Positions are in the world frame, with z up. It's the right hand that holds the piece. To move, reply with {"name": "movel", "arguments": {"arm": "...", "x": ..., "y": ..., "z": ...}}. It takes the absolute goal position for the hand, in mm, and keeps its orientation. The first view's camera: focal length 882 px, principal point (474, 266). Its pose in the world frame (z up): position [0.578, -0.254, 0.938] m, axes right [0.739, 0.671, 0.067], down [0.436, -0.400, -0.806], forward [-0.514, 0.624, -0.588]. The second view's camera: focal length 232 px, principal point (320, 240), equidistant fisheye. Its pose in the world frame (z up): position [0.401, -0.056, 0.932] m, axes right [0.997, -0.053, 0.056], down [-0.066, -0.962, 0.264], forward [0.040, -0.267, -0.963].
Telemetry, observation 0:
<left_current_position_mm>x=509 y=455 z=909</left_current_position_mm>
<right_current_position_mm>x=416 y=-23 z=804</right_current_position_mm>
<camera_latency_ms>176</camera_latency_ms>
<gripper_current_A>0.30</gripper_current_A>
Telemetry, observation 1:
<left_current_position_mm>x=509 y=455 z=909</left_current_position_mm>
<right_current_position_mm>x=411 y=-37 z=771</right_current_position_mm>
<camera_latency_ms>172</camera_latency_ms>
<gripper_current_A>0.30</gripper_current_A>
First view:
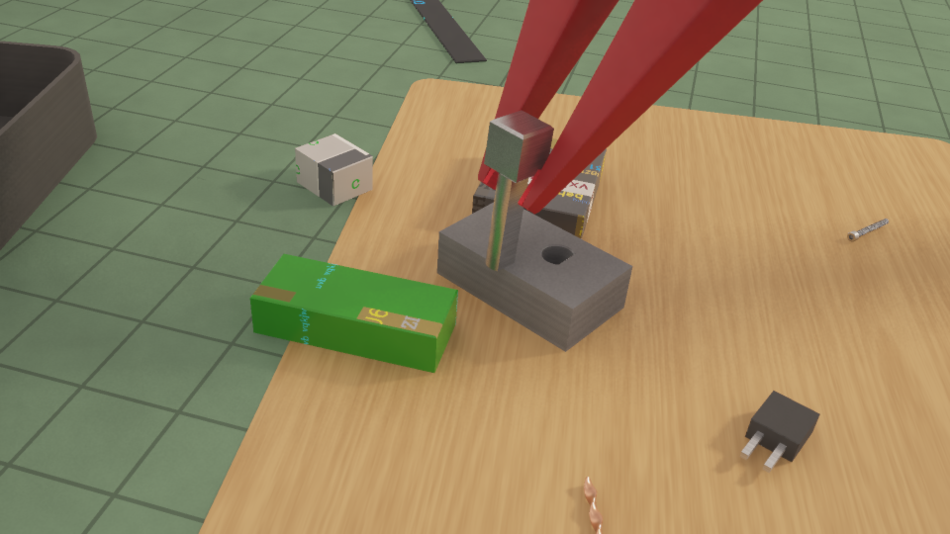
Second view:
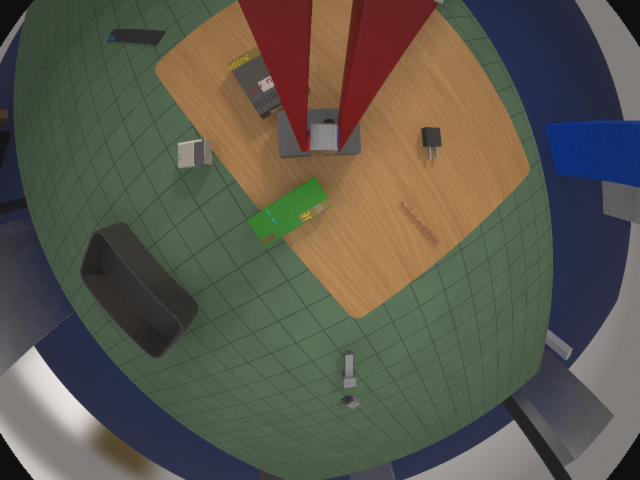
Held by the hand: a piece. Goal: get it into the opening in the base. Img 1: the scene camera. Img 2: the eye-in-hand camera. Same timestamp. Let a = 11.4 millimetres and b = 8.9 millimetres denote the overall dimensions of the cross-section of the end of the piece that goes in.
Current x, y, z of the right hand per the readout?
x=411 y=-37 z=771

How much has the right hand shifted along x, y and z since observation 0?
x=-5 y=-14 z=-33

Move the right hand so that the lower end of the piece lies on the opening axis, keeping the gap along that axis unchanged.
{"name": "movel", "arguments": {"arm": "right", "x": 422, "y": -15, "z": 771}}
